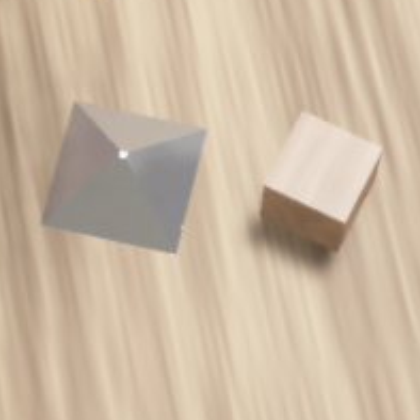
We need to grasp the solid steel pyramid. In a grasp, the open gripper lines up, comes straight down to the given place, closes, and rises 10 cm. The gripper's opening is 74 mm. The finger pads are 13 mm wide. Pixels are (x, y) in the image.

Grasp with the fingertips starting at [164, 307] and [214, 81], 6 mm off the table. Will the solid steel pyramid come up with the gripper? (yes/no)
no
